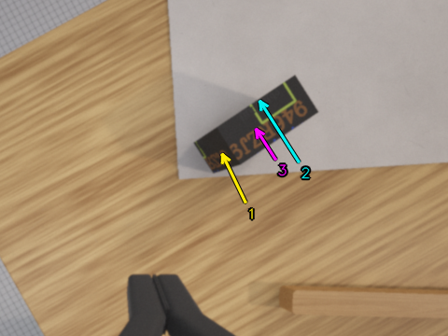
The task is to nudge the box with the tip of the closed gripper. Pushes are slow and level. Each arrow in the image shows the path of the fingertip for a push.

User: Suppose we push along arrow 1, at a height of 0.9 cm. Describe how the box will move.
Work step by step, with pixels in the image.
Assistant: The push goes from [245, 202] to [222, 154].
In the image, it goes mostly up.
The center of mass is at [250, 128]. Projected to the push's height, it's at [240, 133].
The push's line passes left of the center of mass.
Pushing up, left of the center of mass, turns it clockwise.
Answer: It slides, and turns clockwise by about 20° (seen from above).
